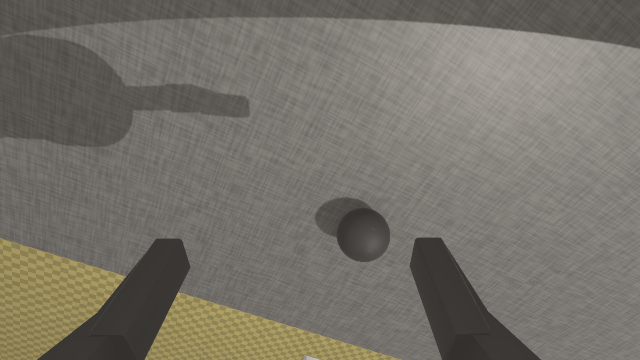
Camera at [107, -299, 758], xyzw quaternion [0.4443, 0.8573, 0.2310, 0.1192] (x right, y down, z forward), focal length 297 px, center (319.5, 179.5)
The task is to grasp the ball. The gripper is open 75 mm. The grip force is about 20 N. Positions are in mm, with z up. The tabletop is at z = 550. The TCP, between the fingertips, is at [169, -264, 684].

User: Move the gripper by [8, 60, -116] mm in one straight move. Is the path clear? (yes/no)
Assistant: yes
